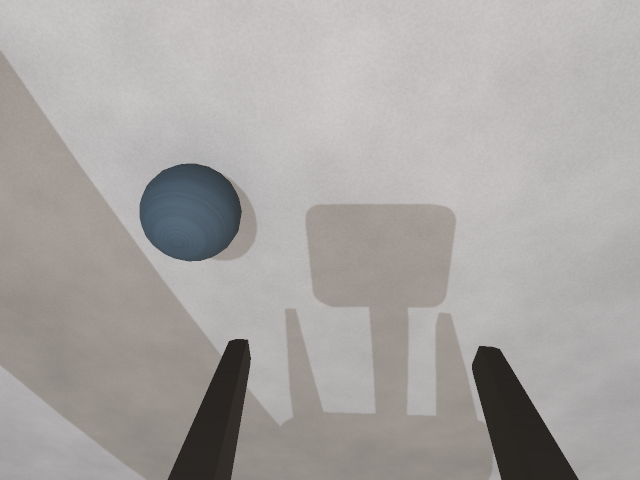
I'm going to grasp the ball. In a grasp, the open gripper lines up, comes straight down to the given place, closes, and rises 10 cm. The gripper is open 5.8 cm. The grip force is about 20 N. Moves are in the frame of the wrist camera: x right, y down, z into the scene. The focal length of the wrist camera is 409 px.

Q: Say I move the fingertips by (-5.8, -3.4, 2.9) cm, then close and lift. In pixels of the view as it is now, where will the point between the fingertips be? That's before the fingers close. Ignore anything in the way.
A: (174, 224)

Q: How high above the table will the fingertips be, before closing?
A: 1.3 cm

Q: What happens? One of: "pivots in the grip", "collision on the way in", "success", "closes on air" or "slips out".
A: success

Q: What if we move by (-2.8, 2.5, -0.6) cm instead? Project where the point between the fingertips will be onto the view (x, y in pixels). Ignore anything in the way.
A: (248, 463)

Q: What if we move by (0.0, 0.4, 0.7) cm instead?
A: (359, 360)
